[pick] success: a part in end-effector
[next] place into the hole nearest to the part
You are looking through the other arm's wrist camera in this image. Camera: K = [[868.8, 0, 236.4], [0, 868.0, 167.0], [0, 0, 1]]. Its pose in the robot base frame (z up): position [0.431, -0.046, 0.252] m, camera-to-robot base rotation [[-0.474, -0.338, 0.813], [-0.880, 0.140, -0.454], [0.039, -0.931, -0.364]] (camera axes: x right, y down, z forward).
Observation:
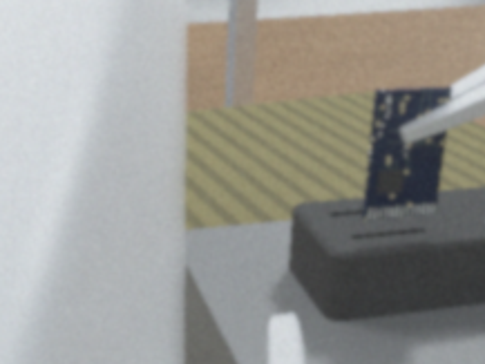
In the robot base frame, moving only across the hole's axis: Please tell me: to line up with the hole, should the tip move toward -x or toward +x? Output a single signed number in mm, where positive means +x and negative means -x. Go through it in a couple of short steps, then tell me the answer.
Move to the right ≈ -2.9 mm, along [-0.65, -0.76, 0.00]
Move away from the viewer ≈ 1.5 mm, along [0.76, -0.65, 0.00]
x: -2.9 × -0.65 + 1.5 × 0.76 = 3.0 mm
So: 3.0

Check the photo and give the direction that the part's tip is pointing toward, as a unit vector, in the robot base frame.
[0.00, 0.00, -1.00]

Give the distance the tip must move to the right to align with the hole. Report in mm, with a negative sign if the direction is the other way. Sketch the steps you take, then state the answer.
Tip at (399, 216), hole at (388, 233)
Gap along the axis ≈ 7.7 mm
Pushed straight in, it lands at (397, 236)
Its miss has a component of 8.6 px to the right
Scale that way ≈ 2.91 px/mm
Offset = 8.6 / 2.91 = 3.0 mm
So: -3.0

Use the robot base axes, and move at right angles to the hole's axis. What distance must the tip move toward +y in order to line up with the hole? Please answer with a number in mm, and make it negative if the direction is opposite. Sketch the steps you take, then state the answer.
Move to the right ≈ -2.9 mm, along [-0.65, -0.76, 0.00]
Move away from the viewer ≈ 1.5 mm, along [0.76, -0.65, 0.00]
y: -2.9 × -0.76 + 1.5 × -0.65 = 1.2 mm
So: 1.2

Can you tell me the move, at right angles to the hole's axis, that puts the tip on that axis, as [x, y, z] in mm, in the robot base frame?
[3.0, 1.3, 0.0]

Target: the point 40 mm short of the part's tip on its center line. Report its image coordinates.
(412, 105)

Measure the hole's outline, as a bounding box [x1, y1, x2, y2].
[349, 228, 427, 239]

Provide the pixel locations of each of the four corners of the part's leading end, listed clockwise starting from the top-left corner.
(361, 218), (433, 212), (436, 214), (363, 220)

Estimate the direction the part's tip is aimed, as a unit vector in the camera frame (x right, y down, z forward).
[-0.04, 0.93, 0.36]

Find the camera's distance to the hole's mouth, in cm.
31.0 cm

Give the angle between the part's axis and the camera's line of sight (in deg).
67°

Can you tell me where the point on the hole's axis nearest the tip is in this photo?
(391, 213)
